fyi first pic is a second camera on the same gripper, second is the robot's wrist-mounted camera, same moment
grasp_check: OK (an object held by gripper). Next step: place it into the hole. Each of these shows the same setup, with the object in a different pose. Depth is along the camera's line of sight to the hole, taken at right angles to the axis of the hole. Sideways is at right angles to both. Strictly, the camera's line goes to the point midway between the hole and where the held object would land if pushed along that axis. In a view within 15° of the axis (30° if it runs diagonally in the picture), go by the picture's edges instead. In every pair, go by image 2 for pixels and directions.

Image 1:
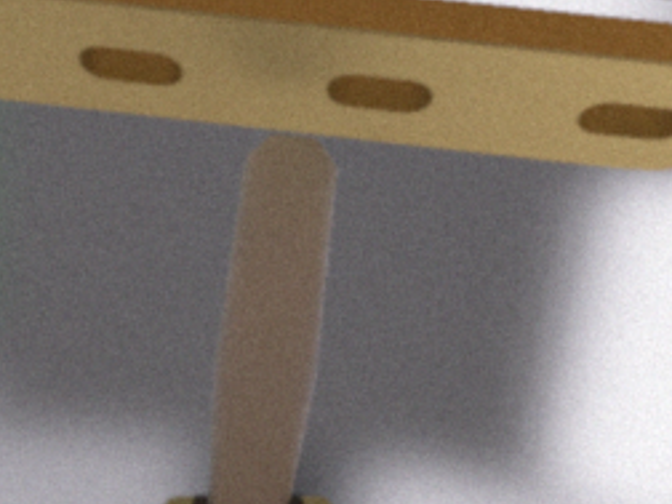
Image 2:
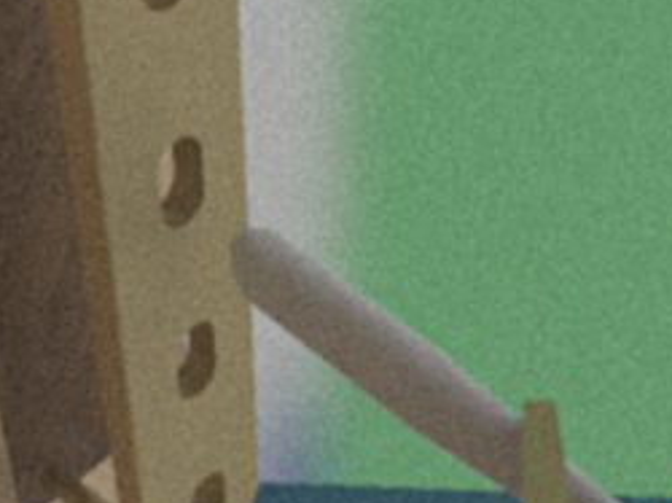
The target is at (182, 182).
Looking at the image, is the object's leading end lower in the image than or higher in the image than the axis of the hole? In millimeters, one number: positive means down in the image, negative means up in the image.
4.2
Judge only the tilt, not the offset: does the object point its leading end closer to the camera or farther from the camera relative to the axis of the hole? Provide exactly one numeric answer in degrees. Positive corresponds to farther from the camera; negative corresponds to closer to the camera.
4.0
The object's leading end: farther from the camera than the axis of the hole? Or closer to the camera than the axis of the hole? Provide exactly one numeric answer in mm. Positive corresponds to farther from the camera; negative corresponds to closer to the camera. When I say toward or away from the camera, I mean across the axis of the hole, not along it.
11.4
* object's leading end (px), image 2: (241, 251)

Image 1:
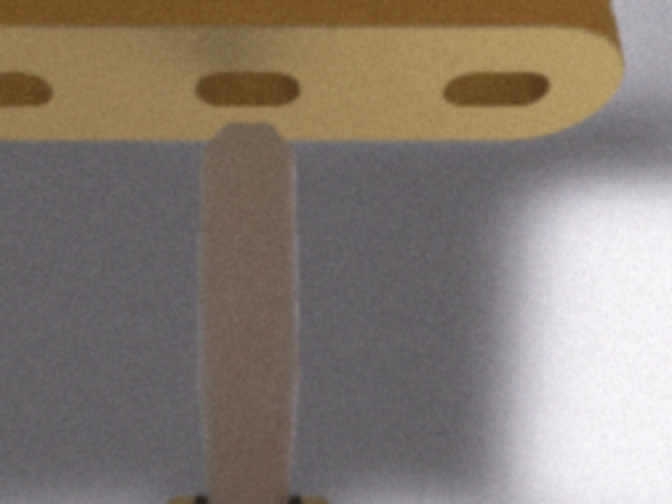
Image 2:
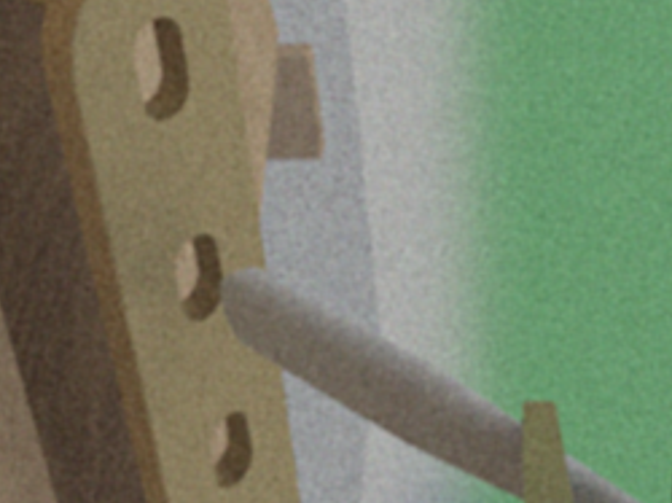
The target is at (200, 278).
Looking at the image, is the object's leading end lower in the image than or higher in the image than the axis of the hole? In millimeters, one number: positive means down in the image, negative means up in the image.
0.0
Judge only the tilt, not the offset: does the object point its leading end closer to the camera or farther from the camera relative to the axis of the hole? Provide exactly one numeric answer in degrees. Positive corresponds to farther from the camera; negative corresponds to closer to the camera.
0.0
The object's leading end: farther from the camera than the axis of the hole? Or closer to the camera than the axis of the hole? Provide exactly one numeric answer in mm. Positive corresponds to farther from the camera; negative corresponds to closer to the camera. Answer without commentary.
0.0
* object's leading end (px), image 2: (230, 295)

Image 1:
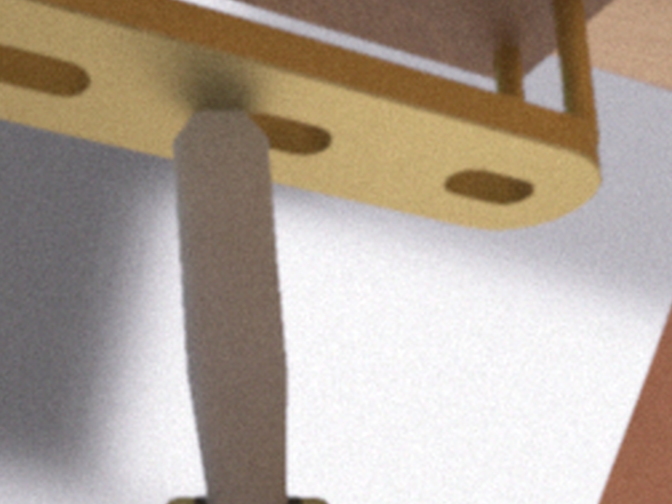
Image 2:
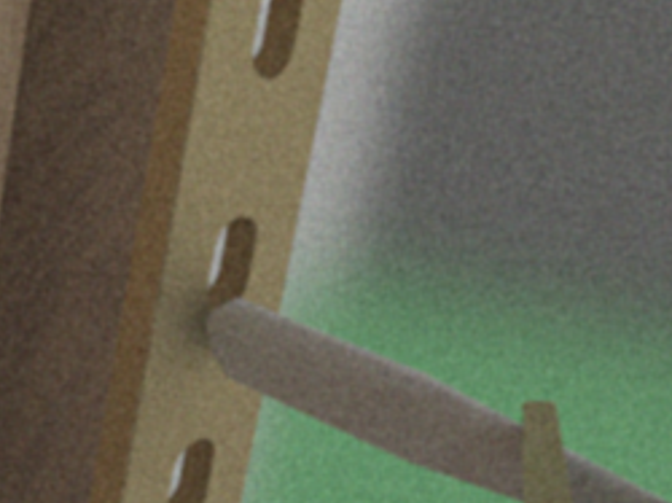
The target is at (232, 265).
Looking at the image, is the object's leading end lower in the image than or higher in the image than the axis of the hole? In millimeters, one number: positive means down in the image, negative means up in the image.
9.6
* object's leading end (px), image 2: (217, 331)

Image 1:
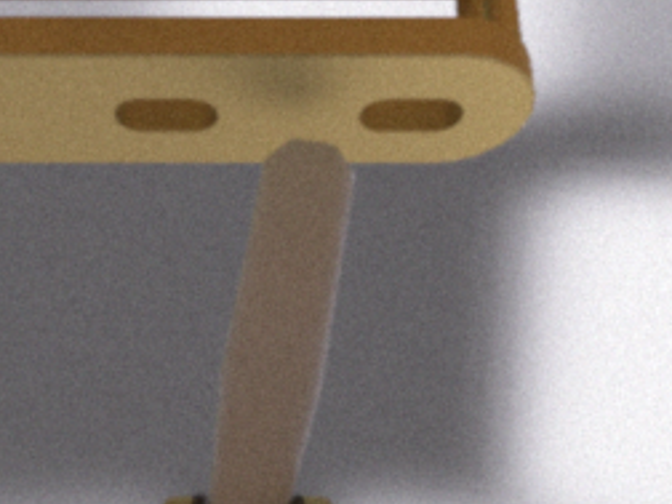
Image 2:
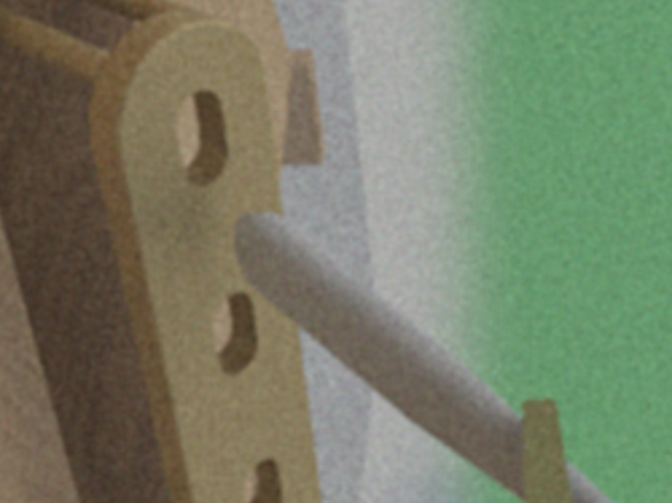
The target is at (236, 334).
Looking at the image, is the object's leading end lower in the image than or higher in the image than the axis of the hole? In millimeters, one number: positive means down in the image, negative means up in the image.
-13.7
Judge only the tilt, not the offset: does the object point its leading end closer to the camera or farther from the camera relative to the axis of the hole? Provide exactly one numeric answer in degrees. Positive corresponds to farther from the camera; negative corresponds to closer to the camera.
-5.5
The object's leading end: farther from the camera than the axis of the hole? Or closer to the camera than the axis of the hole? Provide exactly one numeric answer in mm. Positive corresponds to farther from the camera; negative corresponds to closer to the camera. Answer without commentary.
-16.9
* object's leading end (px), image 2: (244, 235)

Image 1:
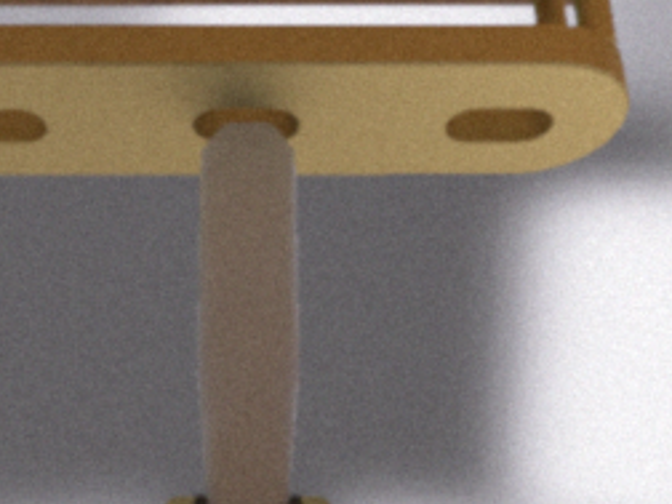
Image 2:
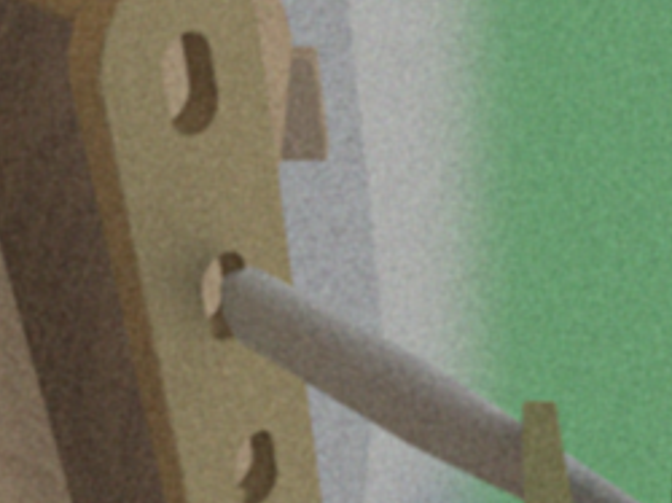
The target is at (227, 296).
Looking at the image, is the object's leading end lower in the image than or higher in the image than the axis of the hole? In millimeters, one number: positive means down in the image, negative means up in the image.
-0.3
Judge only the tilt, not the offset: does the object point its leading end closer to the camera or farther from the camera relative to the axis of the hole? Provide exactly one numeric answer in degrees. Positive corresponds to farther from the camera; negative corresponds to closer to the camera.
-0.1
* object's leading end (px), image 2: (230, 295)

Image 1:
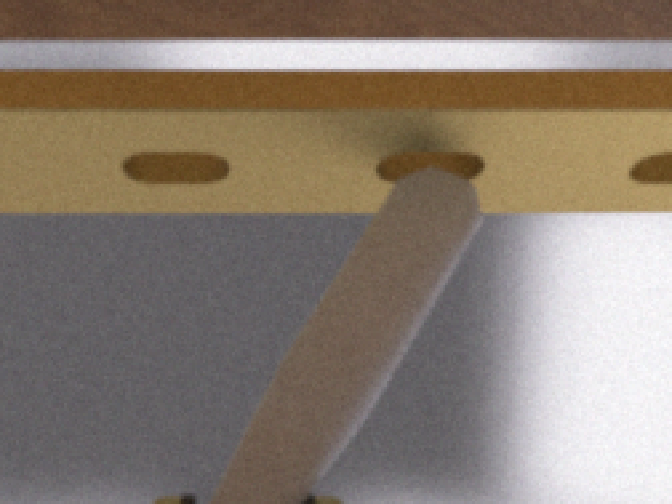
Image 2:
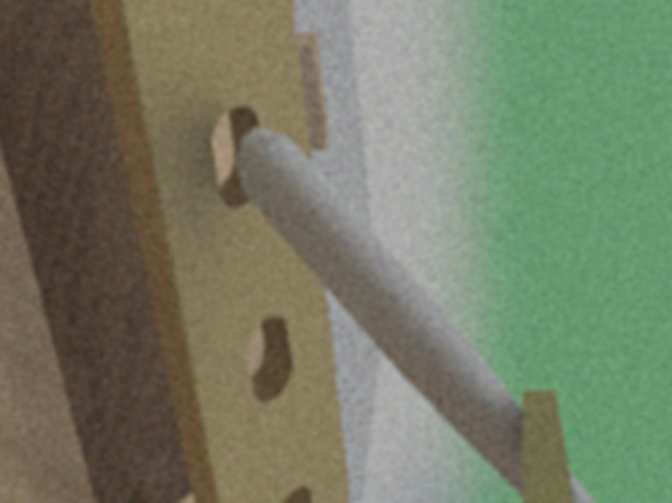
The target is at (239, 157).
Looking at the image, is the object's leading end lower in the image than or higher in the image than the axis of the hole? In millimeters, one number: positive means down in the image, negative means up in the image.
-2.0
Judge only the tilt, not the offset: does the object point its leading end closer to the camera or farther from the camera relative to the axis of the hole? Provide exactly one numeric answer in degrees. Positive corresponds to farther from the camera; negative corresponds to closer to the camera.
-22.3
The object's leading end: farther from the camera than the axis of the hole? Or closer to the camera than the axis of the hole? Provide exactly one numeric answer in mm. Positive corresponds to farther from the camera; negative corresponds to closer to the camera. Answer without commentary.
-2.0
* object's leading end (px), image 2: (248, 145)
